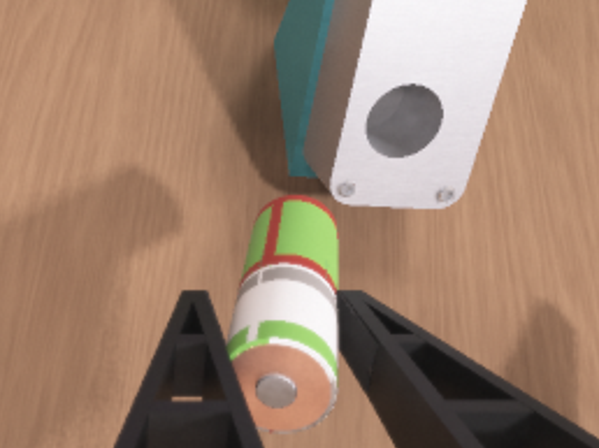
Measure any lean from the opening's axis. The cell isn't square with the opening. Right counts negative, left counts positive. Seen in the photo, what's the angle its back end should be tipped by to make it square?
-17°
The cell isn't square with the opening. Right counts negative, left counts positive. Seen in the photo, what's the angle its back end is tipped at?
17°
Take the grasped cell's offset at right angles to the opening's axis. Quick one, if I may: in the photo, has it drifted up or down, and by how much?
Down, 17 mm
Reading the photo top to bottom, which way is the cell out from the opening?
Toward the bottom
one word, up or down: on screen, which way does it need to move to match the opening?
up
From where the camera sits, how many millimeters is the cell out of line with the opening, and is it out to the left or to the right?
40 mm, to the left
